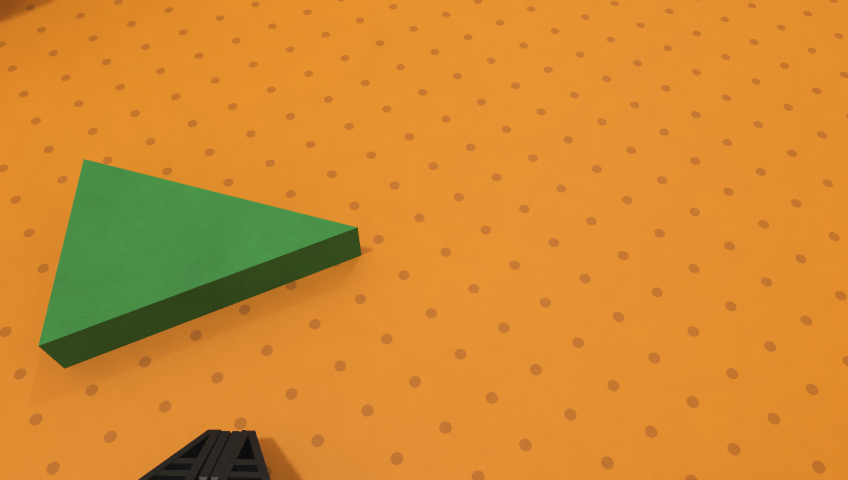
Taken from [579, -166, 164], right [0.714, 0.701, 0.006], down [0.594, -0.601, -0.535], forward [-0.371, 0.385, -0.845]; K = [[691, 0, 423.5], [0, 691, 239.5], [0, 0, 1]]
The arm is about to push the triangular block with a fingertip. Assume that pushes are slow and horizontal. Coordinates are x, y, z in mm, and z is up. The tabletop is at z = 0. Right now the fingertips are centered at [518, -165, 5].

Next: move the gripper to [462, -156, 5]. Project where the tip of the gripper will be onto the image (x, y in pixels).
[129, 274]

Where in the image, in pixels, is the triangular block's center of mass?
[170, 253]

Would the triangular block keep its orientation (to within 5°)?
No
